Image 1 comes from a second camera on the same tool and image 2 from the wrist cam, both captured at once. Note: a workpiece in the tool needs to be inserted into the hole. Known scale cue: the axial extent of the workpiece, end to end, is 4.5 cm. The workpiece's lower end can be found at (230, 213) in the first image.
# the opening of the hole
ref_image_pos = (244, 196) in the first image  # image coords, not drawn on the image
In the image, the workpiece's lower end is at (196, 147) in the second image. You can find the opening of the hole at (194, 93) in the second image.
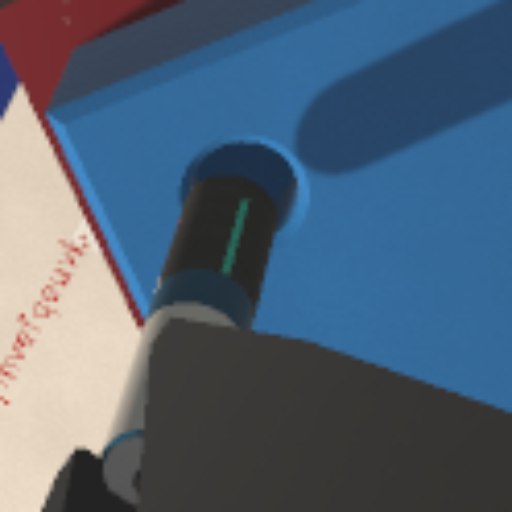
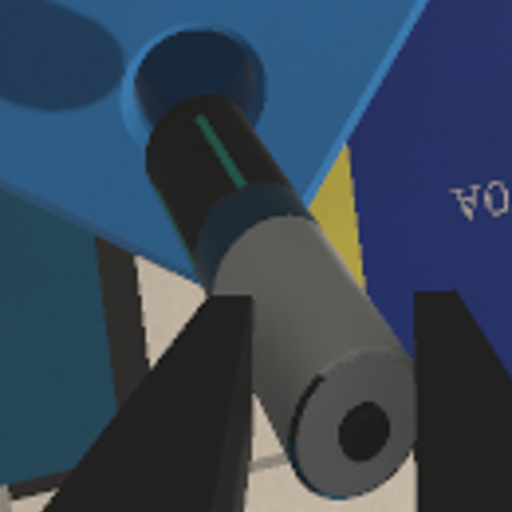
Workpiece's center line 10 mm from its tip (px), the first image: (216, 263)
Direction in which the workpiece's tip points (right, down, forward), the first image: [0.22, -0.58, 0.79]
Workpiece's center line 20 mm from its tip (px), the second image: (258, 251)
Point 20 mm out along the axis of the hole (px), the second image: (199, 194)
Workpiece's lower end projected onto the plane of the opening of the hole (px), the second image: (194, 109)
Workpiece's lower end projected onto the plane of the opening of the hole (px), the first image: (232, 189)
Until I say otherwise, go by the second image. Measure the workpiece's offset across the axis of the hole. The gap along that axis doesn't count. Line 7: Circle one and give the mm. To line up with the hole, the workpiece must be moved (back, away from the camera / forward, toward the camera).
Forward, toward the camera, 1.7 mm
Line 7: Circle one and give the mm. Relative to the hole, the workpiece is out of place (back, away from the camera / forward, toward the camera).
Back, away from the camera, 1.7 mm
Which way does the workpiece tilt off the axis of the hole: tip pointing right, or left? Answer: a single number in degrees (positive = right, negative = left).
-14
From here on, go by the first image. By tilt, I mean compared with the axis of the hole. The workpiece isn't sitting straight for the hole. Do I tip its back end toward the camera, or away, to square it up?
Toward
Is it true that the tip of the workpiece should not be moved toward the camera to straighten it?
Yes
